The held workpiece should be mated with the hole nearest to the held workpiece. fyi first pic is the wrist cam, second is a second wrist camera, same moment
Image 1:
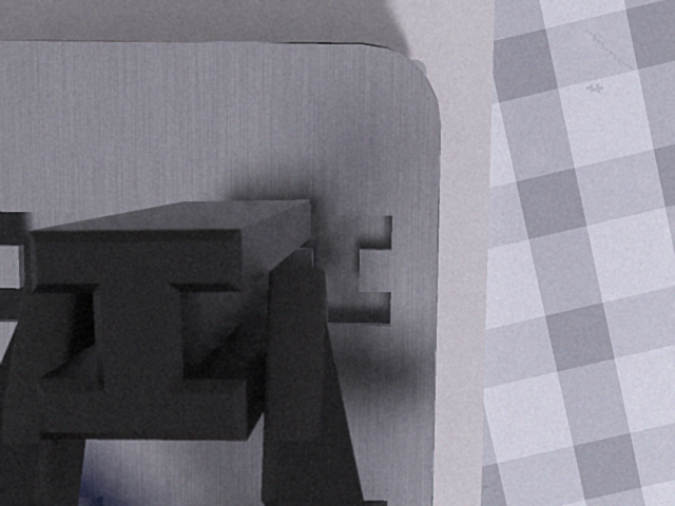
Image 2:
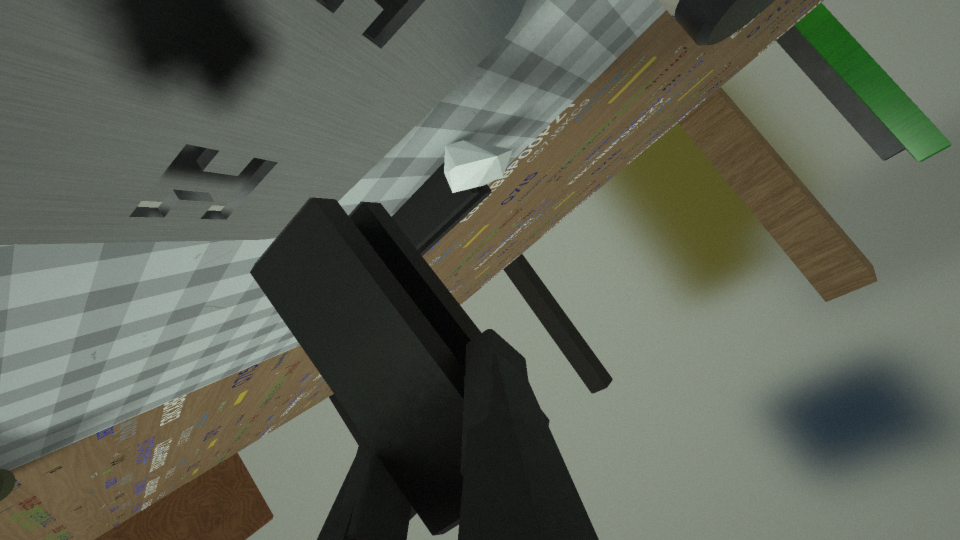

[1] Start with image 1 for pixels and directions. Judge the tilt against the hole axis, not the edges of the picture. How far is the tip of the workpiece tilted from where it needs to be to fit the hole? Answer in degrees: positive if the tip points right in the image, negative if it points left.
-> +4°
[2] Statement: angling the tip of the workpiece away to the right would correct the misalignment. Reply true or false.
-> false
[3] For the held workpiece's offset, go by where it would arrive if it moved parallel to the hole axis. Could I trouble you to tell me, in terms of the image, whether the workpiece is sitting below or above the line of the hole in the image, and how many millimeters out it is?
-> Above, 4.6 mm
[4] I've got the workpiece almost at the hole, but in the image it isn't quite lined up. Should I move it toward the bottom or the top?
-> bottom
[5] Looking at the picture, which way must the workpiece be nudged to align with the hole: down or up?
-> Down
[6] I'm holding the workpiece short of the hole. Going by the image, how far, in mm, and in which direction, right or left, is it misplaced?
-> 15.3 mm, left
